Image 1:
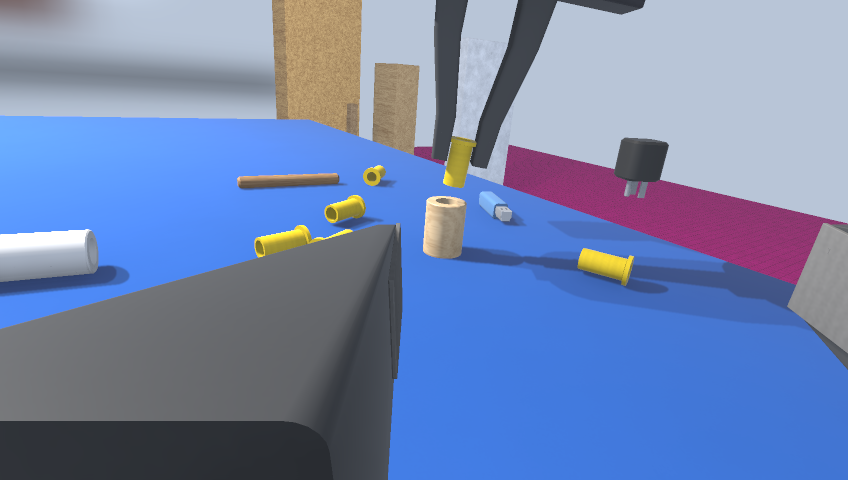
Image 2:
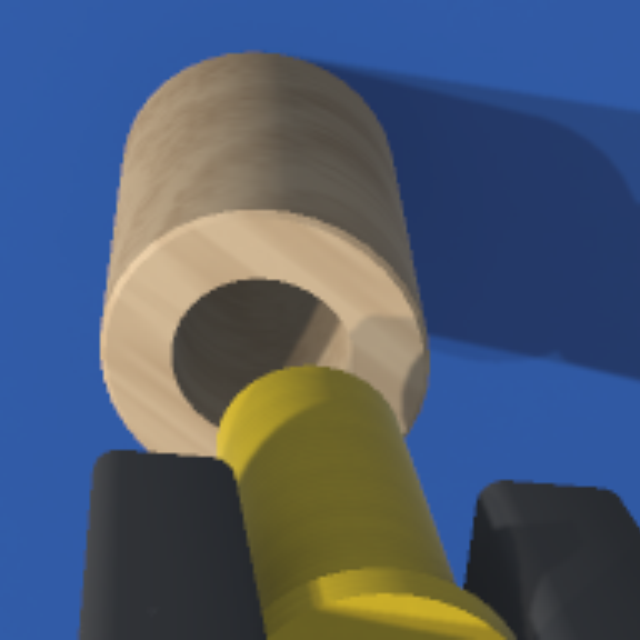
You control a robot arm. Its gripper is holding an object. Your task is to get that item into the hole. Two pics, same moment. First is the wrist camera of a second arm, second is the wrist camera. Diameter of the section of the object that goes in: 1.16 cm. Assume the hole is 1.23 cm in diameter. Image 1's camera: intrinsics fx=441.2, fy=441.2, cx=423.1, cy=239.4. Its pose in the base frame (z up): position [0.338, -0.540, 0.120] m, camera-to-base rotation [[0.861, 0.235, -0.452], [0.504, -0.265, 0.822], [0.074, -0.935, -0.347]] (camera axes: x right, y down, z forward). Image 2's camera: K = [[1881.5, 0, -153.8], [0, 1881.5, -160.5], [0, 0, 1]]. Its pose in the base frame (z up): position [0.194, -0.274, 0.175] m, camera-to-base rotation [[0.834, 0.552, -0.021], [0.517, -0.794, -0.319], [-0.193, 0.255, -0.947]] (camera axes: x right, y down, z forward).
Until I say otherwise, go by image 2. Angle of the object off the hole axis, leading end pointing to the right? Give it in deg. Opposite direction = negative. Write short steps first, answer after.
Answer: Leading end at (308, 446)
10 mm back along its center line: (335, 545)
If it were straight, that would be at (315, 542)
The difference has a component of 19.9 px to the right
At about 17.67 px/mm, that's 19.9 / 17.67 = 1.1 mm
Its tail end leans asin(1.1 / 10) = 6° that way, so its leading end points to the left
=> -6
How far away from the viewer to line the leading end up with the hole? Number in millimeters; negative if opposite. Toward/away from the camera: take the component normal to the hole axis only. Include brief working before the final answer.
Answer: Image 2: leading end at (308, 446), hole at (262, 360)
Image 1: leading end at (453, 184), hole at (446, 201)
Let g be the gap along the axis, d the offset away from image 2's camera, and s the offset to the right in image 2
s ≈ 2.7 mm
In image 2 it looks 5.2 mm out along the axis: 0.5 g + 0.87 d - 0.02 s = 5.2
In image 1 it looks 9.2 mm out along the axis: 0.97 g - 0.25 d + 0.05 s = 9.2
Solving: g = 9.5 mm, d = 0.6 mm
=> -0.6
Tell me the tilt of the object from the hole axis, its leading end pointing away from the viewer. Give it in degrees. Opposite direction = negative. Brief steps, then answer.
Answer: If it were straight, the object would be seen about 32° from end-on
It's seen about 34° from end-on
Its tail end leans 34 - 32 = 2° away from the viewer, so its leading end points toward the viewer
=> -2
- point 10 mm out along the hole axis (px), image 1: (448, 183)
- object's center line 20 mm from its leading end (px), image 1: (461, 148)
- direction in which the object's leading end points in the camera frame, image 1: [-0.19, 0.92, 0.35]
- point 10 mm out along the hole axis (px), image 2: (264, 442)
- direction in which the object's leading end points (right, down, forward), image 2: [0.08, -0.27, 0.96]
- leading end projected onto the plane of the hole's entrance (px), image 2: (303, 367)
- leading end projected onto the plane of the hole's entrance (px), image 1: (451, 201)
